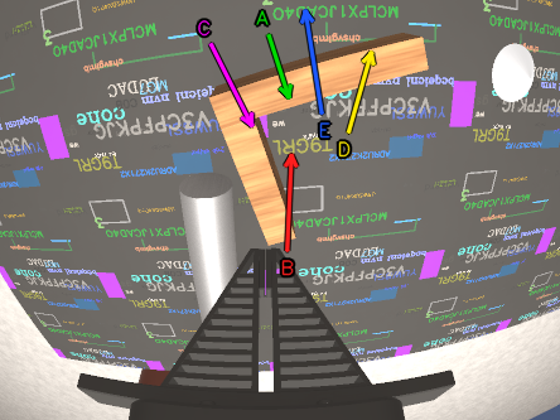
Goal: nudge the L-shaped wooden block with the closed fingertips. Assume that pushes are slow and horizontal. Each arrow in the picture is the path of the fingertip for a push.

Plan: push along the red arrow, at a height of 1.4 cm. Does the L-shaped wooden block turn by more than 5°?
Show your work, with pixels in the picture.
The push goes from (287, 250) to (291, 155).
In the picture, it goes mostly up.
The center of mass is at (294, 119).
The push's line passes through the center of mass.
Pushing up, through the center of mass, slides it with almost no turn.
Answer: No.
